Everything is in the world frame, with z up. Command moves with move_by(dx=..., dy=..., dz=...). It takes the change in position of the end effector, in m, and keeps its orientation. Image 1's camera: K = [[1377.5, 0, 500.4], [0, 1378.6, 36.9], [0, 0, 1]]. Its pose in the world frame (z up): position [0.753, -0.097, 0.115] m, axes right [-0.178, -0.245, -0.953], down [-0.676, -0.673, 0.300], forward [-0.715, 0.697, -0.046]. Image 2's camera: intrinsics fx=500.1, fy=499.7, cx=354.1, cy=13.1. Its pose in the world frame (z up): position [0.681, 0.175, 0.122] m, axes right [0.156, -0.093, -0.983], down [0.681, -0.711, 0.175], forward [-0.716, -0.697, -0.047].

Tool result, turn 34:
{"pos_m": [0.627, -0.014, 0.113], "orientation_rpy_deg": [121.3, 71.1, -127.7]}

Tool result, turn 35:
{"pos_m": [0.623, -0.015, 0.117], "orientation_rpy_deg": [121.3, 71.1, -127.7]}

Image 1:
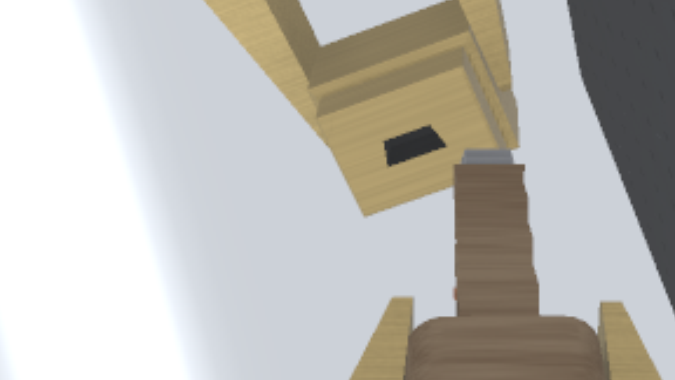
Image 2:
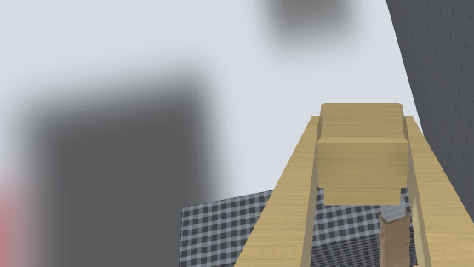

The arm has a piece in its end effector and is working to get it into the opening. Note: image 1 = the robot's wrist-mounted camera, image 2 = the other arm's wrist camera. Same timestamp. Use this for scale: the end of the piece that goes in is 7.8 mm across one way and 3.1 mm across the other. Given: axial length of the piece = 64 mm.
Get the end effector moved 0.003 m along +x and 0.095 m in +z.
move_by(dx=0.003, dy=0.000, dz=0.095)
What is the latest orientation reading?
[121.3, 71.1, -127.7]
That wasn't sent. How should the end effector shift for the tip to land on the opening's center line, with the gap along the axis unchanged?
move_by(dx=0.000, dy=0.002, dz=0.010)
